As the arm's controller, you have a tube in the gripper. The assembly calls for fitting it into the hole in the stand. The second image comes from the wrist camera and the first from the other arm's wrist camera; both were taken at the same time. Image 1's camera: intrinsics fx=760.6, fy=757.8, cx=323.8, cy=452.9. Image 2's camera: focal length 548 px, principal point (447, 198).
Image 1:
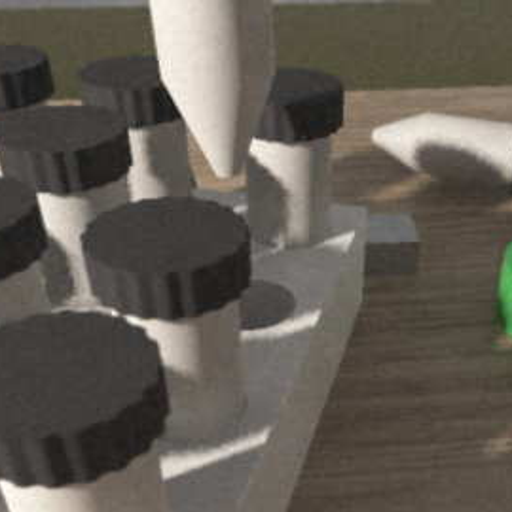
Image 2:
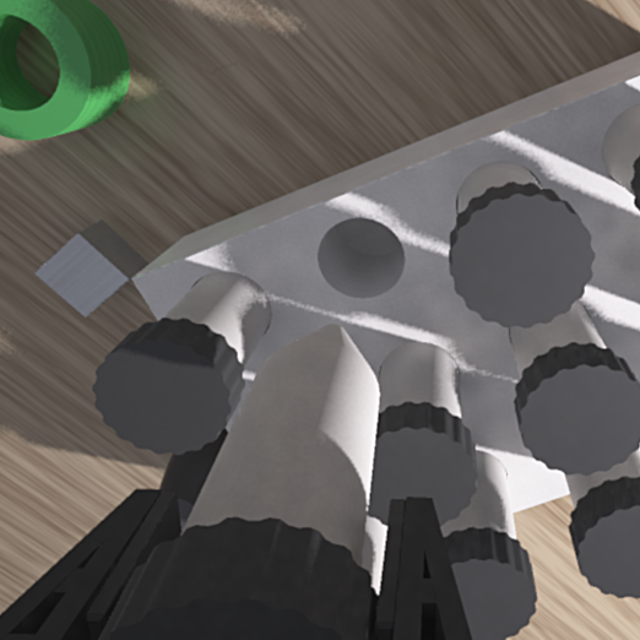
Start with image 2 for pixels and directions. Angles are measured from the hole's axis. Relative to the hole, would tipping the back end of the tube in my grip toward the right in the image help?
No
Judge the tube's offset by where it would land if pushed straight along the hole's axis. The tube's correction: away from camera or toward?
Toward the camera.
